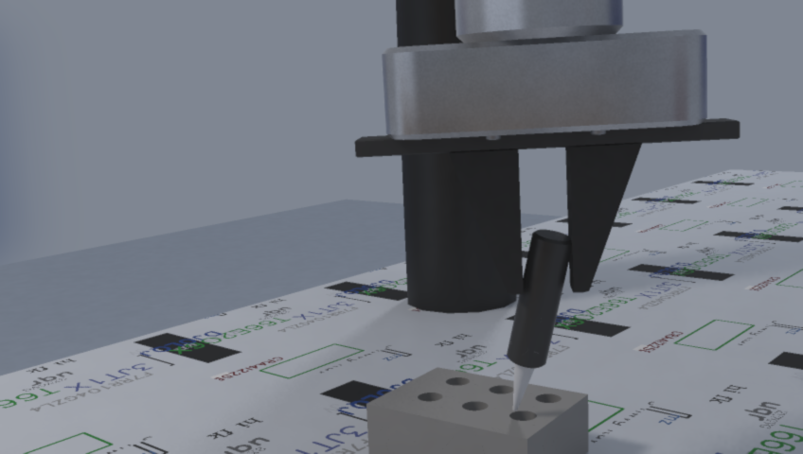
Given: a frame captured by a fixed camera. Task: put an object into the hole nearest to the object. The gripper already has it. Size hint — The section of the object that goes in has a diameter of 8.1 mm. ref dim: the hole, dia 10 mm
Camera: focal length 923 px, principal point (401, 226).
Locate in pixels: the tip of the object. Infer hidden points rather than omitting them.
(515, 410)
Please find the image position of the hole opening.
(523, 415)
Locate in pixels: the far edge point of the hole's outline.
(522, 410)
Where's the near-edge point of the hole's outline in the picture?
(523, 420)
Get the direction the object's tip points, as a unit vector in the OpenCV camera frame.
[-0.16, 0.95, 0.27]
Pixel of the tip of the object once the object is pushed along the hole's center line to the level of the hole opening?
(515, 415)
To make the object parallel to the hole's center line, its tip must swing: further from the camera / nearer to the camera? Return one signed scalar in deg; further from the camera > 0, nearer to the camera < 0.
-5
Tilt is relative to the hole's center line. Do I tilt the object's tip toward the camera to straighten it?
Yes.
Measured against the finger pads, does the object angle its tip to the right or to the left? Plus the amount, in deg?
13° left
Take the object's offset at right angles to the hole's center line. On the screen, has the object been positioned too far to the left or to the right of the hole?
It has been positioned too far to the left.
